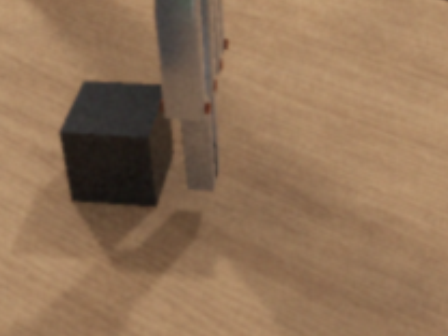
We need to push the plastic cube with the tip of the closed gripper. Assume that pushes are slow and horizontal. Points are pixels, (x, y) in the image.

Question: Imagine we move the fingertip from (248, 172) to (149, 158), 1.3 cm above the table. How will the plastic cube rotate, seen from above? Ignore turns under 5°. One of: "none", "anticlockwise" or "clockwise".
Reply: none

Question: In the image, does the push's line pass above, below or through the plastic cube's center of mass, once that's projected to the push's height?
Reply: Through it

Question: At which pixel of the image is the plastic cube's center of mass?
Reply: (119, 142)

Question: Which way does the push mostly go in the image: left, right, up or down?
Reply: left
